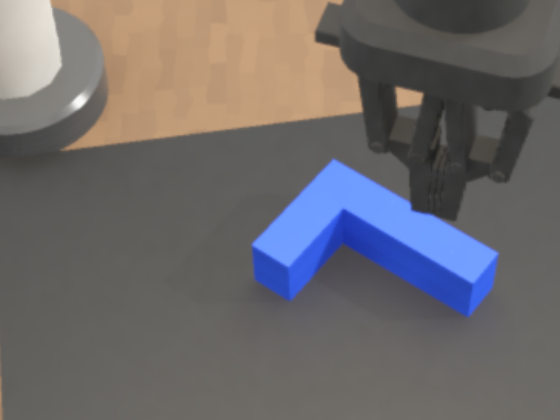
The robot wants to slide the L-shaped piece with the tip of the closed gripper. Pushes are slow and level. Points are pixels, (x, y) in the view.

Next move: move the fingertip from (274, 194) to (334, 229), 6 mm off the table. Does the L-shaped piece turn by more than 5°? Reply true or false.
false
